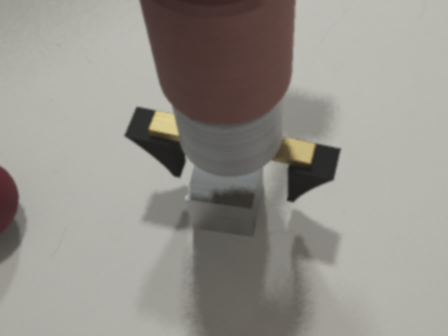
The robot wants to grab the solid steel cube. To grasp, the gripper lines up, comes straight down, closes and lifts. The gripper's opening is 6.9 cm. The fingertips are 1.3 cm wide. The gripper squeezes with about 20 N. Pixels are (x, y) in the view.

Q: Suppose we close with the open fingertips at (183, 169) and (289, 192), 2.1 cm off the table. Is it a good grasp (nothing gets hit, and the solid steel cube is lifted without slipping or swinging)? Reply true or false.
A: true
